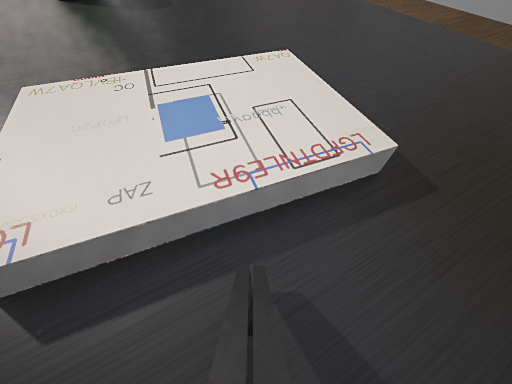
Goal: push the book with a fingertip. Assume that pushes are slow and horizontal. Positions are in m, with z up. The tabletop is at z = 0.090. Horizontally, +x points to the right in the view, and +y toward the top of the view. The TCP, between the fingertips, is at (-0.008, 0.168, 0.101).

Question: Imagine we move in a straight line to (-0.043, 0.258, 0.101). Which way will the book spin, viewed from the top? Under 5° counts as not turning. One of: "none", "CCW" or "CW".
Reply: none
